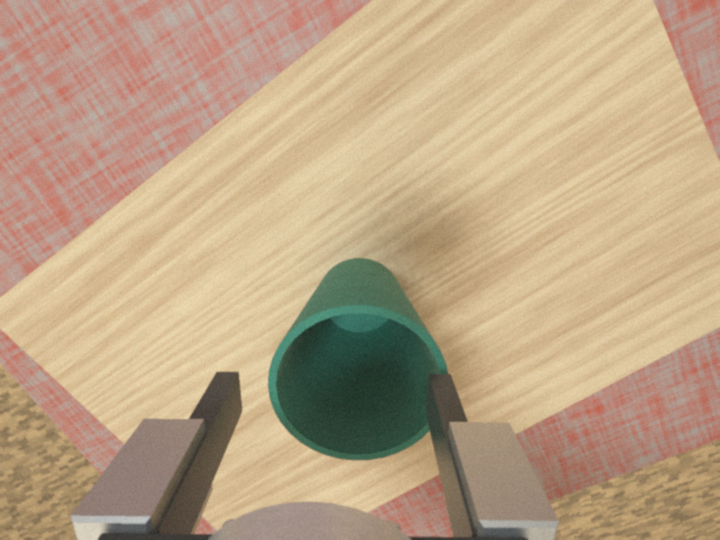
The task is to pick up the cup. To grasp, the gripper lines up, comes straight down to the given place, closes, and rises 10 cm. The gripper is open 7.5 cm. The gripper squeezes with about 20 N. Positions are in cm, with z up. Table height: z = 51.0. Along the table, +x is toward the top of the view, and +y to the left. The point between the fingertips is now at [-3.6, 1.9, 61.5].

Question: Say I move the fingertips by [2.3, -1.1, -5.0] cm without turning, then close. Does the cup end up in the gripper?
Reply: Yes

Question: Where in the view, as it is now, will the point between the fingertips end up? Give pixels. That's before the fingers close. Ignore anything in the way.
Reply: [361, 291]

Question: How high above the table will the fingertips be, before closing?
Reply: 5.6 cm

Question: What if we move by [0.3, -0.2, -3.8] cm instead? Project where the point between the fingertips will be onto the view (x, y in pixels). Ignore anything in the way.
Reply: [343, 340]

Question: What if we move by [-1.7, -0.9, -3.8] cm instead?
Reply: [358, 373]
